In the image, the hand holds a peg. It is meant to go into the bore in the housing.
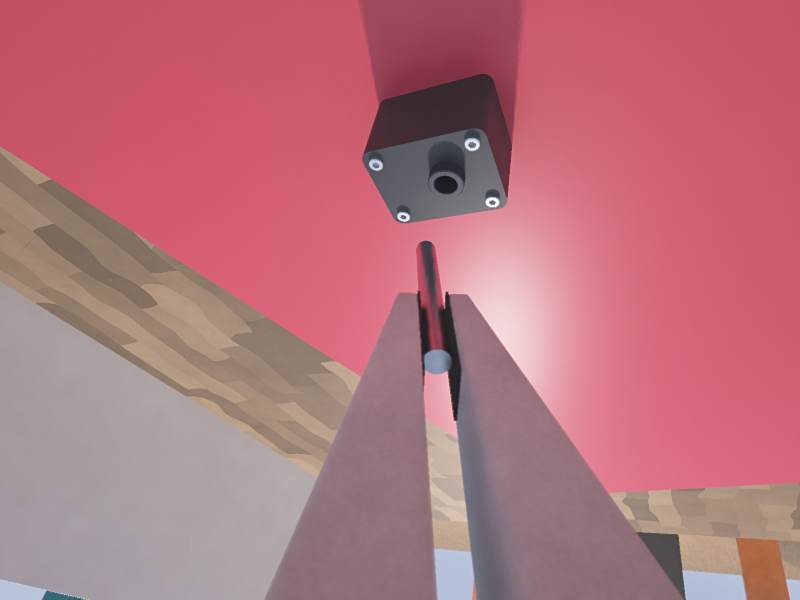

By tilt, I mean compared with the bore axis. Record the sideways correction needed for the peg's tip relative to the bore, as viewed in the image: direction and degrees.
Right, 6°
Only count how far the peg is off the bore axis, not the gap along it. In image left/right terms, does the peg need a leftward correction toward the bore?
No
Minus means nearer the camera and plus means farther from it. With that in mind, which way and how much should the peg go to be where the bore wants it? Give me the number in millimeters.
-9.8 mm
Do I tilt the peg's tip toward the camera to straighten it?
Yes.
